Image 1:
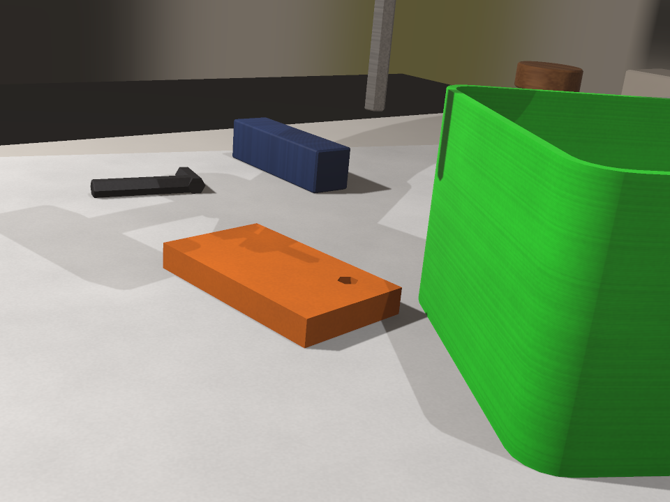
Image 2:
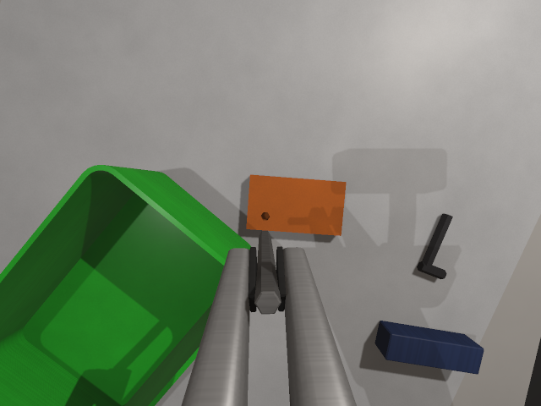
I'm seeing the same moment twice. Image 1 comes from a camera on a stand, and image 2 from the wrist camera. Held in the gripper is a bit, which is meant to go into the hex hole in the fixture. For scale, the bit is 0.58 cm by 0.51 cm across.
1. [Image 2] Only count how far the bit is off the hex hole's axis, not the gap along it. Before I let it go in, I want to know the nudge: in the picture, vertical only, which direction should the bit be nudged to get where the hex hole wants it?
Up

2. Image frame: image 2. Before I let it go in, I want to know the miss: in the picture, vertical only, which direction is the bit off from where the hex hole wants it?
Down

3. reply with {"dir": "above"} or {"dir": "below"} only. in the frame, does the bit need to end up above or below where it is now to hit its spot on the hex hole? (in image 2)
{"dir": "above"}
